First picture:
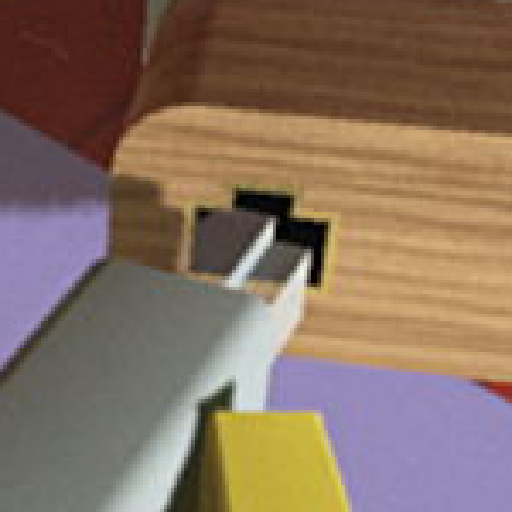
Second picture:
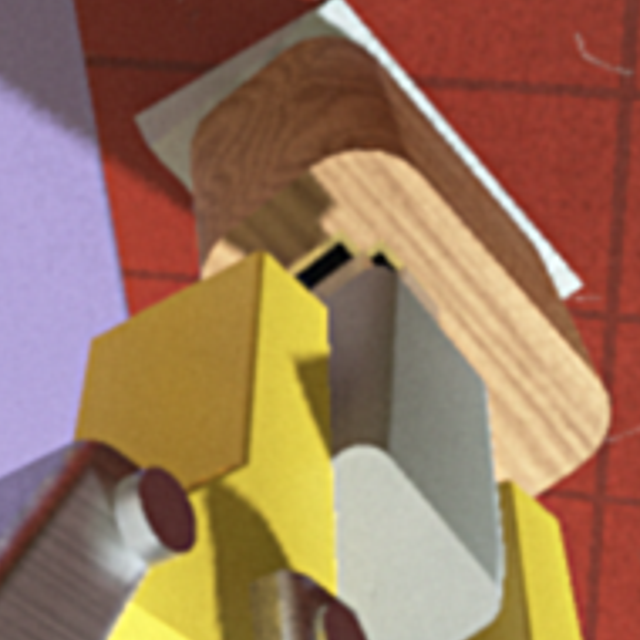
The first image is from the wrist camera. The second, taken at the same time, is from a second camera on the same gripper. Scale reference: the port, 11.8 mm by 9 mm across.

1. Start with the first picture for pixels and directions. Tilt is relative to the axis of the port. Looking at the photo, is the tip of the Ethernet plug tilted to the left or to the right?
To the right.

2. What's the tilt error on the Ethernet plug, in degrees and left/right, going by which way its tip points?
14° right

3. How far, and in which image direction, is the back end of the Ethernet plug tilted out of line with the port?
14° to the left

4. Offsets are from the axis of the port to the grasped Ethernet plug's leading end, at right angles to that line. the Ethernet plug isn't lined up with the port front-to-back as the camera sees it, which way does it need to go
back, away from the camera

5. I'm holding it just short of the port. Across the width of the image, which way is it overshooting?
To the left.
